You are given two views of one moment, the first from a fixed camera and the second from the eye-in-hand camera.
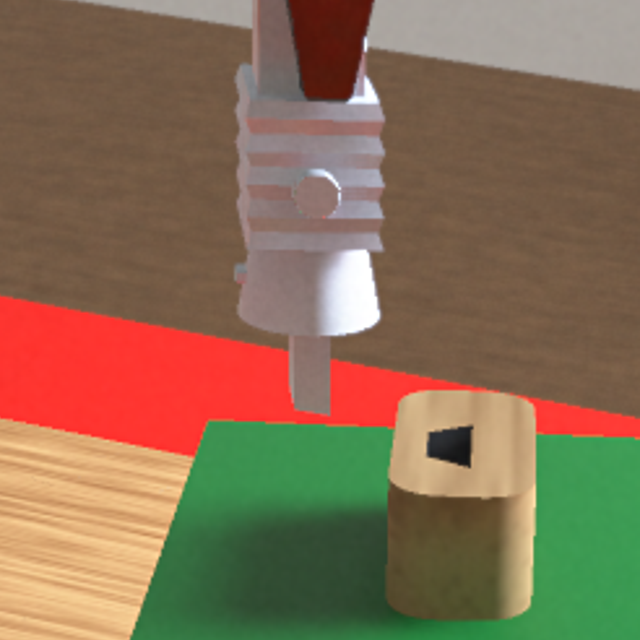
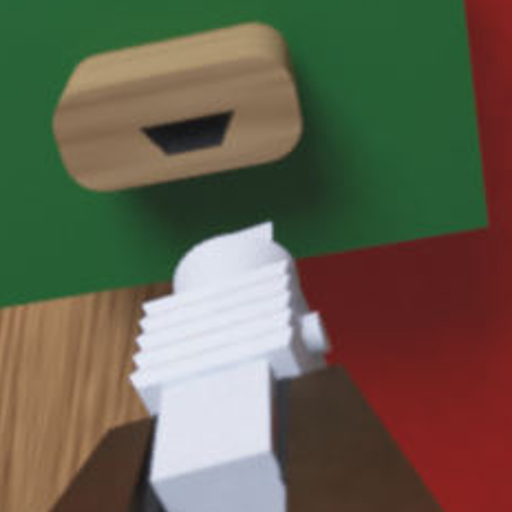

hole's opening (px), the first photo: (449, 445)
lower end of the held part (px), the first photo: (308, 399)
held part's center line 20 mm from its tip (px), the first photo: (308, 271)
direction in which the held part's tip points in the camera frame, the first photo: [-0.09, 0.92, 0.38]
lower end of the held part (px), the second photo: (236, 244)
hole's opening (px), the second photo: (190, 135)
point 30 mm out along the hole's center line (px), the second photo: (180, 209)
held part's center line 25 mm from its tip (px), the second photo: (234, 320)
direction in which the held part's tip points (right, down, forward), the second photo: [0.06, -0.46, 0.88]
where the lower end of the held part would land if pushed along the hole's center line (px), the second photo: (237, 223)
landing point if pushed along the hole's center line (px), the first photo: (308, 450)
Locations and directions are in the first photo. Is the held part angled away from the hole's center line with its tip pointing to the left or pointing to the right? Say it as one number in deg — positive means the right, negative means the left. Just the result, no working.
0
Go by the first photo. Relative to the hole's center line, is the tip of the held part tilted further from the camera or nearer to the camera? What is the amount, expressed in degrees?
0°
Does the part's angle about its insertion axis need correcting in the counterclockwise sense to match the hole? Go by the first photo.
No.
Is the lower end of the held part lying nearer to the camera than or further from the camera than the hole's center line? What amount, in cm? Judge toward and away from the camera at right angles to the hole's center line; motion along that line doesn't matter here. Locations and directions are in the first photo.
0.4 cm nearer
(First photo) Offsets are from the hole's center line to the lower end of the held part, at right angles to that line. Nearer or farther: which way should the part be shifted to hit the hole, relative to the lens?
Farther
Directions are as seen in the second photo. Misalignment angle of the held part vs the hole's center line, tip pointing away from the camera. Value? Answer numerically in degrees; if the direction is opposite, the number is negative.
0
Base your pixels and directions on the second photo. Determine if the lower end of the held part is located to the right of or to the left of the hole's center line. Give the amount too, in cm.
1.0 cm right
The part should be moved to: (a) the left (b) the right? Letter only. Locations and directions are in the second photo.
a
